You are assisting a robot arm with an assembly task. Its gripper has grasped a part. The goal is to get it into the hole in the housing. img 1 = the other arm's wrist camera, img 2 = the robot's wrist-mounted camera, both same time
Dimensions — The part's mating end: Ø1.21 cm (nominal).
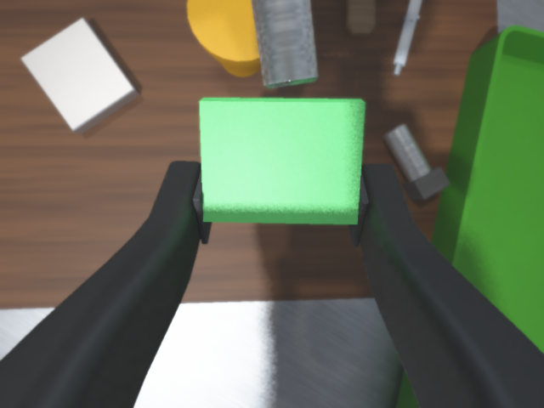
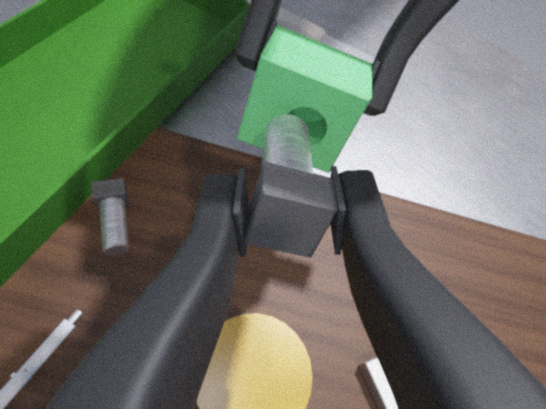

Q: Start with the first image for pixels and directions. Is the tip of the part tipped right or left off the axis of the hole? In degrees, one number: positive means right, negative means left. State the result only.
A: 9
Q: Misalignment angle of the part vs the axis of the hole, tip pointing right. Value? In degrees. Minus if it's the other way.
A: 9
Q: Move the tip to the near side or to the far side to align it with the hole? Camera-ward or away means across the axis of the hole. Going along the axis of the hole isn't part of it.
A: Near side
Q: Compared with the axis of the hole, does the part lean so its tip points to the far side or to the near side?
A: Far side
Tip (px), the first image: (291, 85)
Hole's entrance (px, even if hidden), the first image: (271, 102)
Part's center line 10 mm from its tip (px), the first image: (285, 36)
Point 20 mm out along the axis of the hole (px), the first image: (272, 2)
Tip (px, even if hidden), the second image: (286, 133)
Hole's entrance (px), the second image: (304, 127)
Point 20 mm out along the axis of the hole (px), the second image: (294, 170)
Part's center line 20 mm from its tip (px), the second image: (287, 176)
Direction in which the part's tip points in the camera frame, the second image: [0.01, -0.66, 0.75]
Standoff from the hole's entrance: 3.8 mm
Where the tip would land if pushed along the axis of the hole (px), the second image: (288, 126)
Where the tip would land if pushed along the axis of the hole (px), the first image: (291, 102)
